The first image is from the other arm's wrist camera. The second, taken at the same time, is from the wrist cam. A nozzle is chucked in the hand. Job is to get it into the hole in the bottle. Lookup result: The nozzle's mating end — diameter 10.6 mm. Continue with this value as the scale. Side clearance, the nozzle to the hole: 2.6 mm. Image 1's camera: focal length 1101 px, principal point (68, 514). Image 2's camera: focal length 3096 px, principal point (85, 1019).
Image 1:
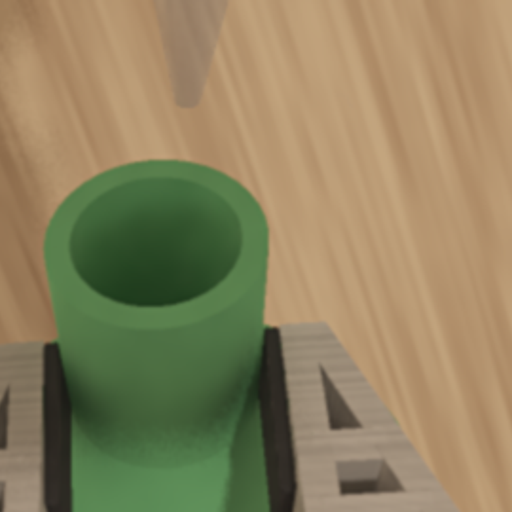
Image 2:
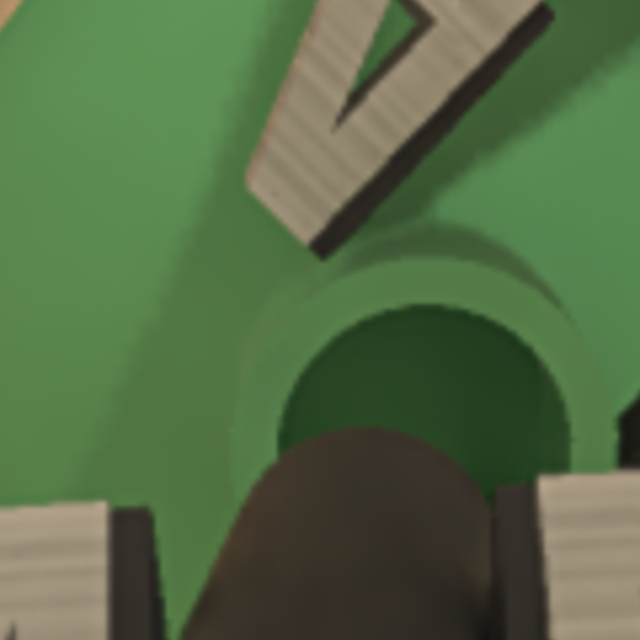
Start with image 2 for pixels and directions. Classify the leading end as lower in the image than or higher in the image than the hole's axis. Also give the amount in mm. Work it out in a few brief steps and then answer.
Leading end at (390, 462), hole at (423, 454)
Gap along the axis ≈ 15.3 mm
Pushed straight in, it lands at (382, 413)
Its miss has a component of 40.3 px toward the top of the picture
Scale that way ≈ 18.87 px/mm
Offset = 40.3 / 18.87 = 2.1 mm
So: Higher, 2.1 mm
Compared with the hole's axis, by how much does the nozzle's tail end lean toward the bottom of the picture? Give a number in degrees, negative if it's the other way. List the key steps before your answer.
Leading end at (390, 462)
30 mm back along its center line: (354, 599)
If it were straight, that would be at (412, 592)
The difference has a component of 7.9 px toward the bottom of the picture
At about 25.0 px/mm, that's 7.9 / 25.0 = 0.3 mm
Its tail end leans asin(0.3 / 30) = 1° that way, so its leading end points toward the top of the picture
So: 1
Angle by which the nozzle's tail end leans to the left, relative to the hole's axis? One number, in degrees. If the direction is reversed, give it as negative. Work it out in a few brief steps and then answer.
Leading end at (390, 462)
30 mm back along its center line: (354, 599)
If it were straight, that would be at (412, 592)
The difference has a component of 57.6 px to the left
At about 25.41 px/mm, that's 57.6 / 25.41 = 2.3 mm
Its tail end leans asin(2.3 / 30) = 4° that way, so its leading end points to the right
So: 4
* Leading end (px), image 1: (187, 99)
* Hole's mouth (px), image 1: (155, 239)
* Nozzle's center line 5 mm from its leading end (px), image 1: (189, 42)
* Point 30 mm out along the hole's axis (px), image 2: (449, 568)
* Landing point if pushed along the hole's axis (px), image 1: (189, 237)
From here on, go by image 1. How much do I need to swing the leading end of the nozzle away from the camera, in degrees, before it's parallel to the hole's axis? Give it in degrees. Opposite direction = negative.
3
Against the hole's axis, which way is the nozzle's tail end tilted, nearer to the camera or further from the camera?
Further
